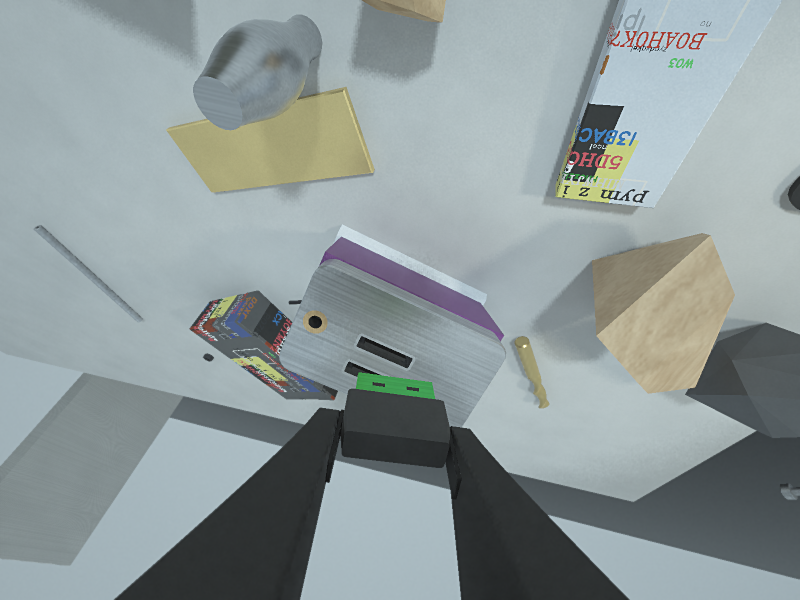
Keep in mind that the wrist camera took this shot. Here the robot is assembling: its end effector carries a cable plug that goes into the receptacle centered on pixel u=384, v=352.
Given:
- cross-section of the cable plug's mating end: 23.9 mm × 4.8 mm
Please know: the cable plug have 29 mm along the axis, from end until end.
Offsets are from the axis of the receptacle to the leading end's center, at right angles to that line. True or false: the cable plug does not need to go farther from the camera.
False
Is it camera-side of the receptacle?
Yes.
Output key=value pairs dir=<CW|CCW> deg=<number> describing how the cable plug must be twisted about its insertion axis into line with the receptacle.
dir=CW deg=17
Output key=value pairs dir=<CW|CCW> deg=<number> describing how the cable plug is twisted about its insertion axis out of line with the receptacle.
dir=CCW deg=17
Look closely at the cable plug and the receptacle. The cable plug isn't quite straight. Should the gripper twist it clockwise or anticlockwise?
clockwise
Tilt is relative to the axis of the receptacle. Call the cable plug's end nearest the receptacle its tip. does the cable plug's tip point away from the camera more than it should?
no
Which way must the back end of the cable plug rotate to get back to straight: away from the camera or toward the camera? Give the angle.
Toward the camera, 2°
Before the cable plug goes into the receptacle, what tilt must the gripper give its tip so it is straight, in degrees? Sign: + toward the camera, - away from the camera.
-2°
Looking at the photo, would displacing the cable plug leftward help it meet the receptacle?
Yes
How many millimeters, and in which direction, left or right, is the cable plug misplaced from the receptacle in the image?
3.9 mm, right
